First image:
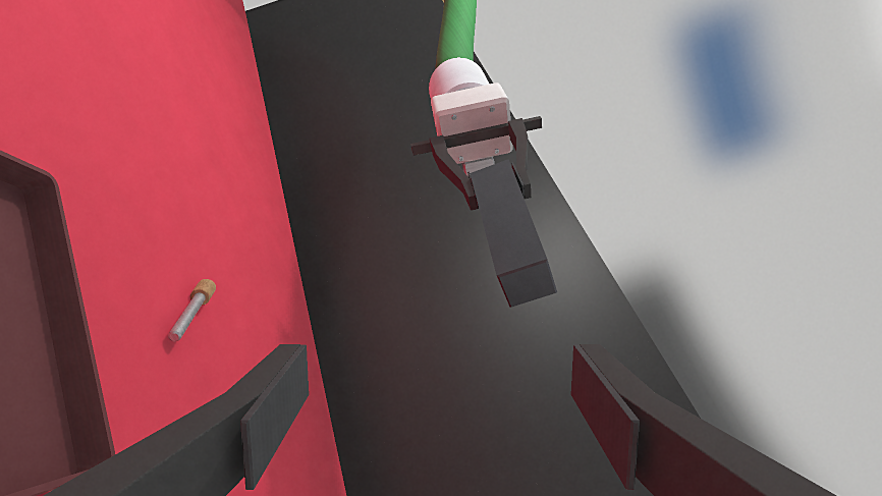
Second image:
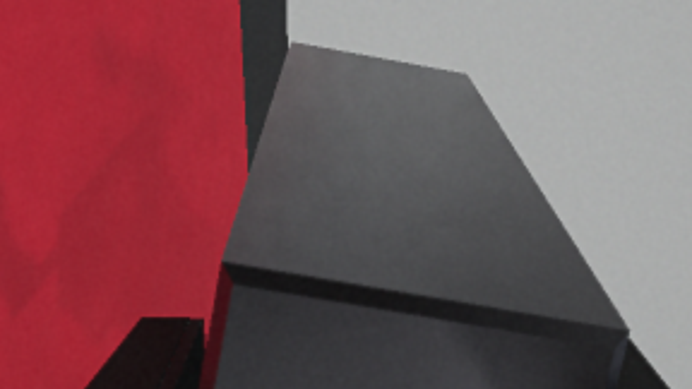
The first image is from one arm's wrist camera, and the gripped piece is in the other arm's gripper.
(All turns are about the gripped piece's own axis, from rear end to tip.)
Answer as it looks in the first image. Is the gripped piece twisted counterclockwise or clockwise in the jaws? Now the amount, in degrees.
11° counterclockwise
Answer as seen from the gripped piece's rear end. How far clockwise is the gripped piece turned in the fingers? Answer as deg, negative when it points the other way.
11
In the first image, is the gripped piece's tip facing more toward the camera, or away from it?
Toward
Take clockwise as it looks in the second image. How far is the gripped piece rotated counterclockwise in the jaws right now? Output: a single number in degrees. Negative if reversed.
-11
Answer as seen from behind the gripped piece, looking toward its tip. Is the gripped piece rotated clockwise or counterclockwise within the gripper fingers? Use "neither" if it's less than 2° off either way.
Clockwise
